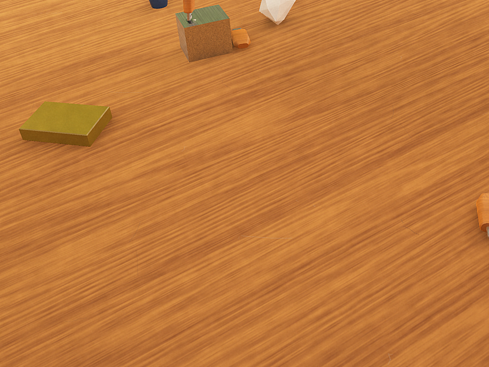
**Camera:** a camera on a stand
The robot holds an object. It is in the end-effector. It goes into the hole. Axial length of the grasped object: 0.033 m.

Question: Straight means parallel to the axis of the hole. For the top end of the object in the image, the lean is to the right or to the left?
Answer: right
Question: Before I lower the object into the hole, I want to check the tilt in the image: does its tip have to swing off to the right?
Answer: Yes
